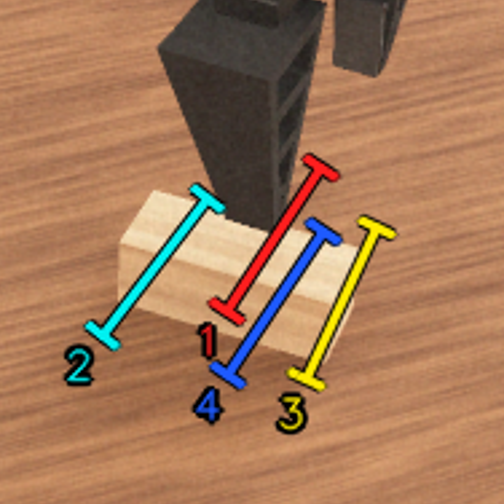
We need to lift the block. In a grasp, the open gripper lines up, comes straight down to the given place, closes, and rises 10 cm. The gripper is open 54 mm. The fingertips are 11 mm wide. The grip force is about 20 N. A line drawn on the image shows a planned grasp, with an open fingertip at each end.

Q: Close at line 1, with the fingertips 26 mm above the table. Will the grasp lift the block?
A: No
